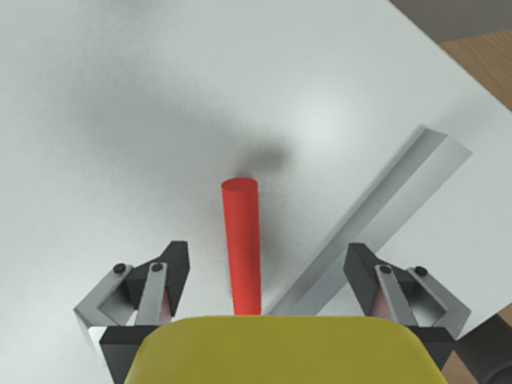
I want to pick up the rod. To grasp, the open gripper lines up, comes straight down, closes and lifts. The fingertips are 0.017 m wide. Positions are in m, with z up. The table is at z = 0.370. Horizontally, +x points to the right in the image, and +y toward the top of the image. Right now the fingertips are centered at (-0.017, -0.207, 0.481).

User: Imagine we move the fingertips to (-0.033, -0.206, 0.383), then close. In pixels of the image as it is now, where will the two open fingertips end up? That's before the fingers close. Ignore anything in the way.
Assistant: (197, 180) and (289, 182)

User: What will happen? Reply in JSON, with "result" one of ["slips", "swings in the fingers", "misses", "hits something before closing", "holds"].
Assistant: {"result": "holds"}

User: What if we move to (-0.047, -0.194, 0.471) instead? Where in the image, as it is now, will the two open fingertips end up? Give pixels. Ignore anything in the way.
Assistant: (133, 222) and (286, 224)

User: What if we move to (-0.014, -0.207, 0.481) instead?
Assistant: (196, 254) and (352, 256)

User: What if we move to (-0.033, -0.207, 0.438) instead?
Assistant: (181, 212) and (300, 214)

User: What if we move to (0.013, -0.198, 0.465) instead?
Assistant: (249, 223) and (392, 225)

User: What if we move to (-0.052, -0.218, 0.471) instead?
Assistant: (133, 259) and (275, 260)

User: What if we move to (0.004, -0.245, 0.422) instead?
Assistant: (238, 245) and (338, 246)

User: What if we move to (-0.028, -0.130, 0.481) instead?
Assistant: (138, 92) and (349, 98)

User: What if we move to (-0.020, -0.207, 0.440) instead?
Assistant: (200, 214) and (320, 216)
